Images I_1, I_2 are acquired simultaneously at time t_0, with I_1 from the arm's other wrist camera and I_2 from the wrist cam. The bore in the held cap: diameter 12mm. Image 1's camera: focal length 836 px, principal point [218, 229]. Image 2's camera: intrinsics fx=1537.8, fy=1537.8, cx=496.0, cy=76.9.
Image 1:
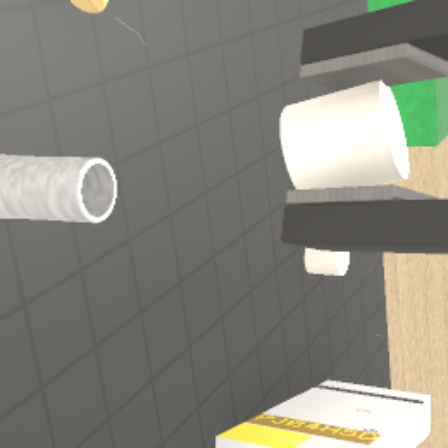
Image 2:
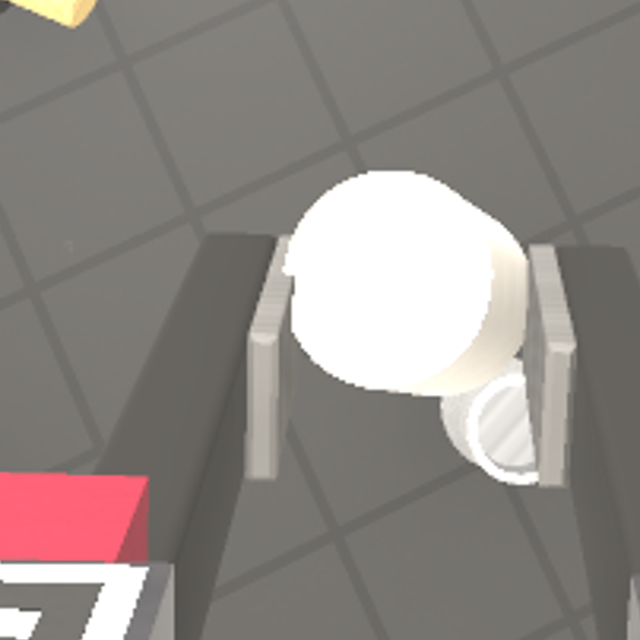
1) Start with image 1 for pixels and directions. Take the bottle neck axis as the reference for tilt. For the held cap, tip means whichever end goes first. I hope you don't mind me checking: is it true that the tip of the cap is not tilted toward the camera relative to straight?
No

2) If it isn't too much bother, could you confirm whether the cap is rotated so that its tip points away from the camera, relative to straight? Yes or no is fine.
No

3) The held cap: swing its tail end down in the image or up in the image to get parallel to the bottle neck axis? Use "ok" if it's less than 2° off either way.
Down

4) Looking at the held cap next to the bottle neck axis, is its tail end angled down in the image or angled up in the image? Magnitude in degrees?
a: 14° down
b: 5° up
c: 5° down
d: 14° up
d

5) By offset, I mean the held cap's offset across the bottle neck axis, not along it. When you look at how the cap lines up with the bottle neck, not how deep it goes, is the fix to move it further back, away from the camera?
No

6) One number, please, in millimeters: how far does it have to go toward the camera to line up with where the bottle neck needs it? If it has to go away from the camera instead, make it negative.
+13.7 mm

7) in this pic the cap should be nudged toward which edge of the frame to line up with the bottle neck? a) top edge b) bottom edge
b

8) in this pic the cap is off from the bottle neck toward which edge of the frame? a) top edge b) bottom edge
a
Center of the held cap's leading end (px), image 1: [297, 154]
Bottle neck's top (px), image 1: [98, 190]
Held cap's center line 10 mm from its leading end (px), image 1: [355, 139]
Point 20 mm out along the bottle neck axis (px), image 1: [198, 194]
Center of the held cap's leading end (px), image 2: [440, 298]
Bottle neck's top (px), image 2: [520, 429]
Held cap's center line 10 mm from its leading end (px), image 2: [409, 286]
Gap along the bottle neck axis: 31.0 mm
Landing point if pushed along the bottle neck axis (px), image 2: [436, 308]
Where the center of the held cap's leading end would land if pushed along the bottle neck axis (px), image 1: [143, 152]

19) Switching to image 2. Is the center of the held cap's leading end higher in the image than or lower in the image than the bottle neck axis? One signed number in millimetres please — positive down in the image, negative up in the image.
-12.4

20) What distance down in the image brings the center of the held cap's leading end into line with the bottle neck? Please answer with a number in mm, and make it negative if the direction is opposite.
12.4
